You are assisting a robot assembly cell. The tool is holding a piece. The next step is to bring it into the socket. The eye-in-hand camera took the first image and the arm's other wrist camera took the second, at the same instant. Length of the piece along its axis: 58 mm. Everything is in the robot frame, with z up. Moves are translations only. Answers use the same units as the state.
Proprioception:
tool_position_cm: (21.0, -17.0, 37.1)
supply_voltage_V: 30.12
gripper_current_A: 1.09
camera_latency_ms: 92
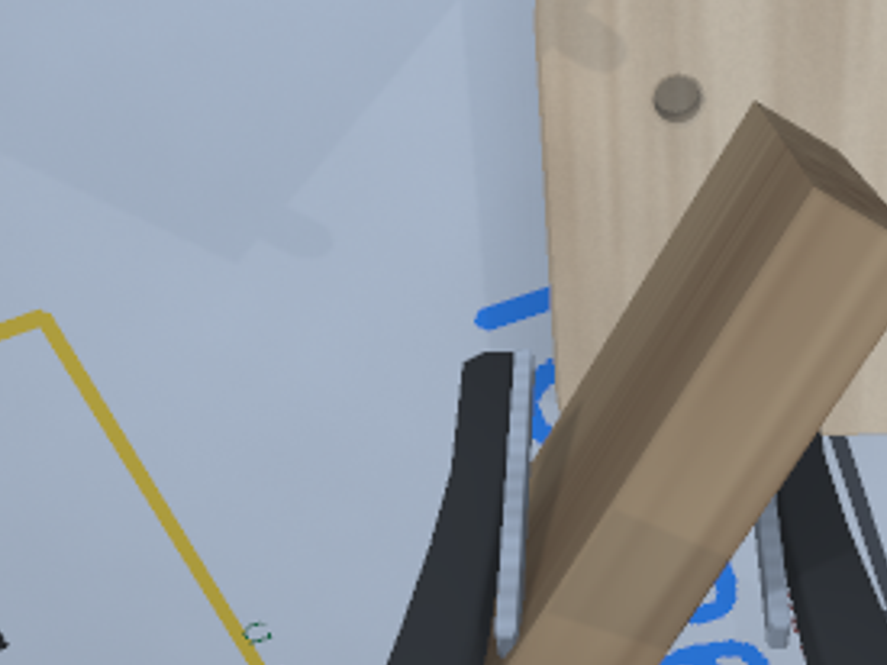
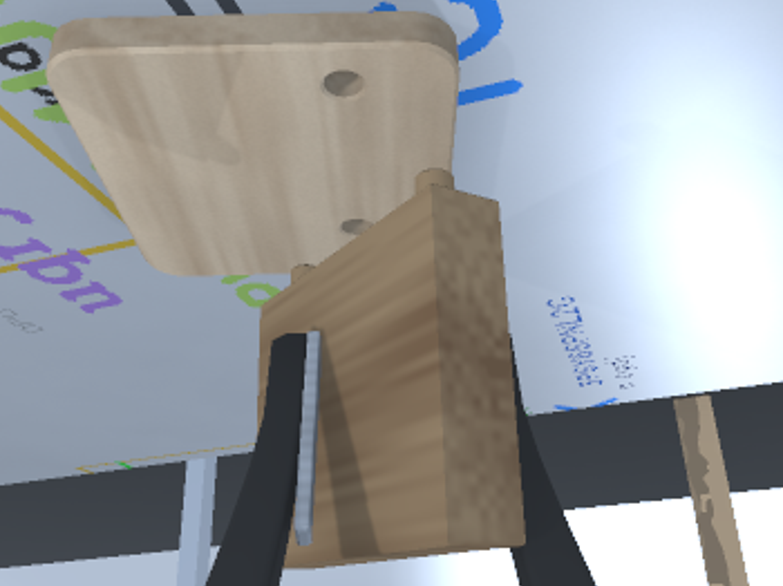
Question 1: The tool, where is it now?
(21.0, -17.0, 37.1)
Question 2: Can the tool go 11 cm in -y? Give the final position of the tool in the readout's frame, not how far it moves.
(21.0, -28.0, 37.1)
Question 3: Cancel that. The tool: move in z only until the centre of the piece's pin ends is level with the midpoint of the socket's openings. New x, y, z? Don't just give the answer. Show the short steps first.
Now at (21.0, -17.0, 37.1)
Move by (0.0, 0.0, -1.5)
x: 21.0 + 0.0 = 21.0
y: -17.0 + 0.0 = -17.0
z: 37.1 - 1.5 = 35.6
Final answer: (21.0, -17.0, 35.6)
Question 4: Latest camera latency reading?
92 ms
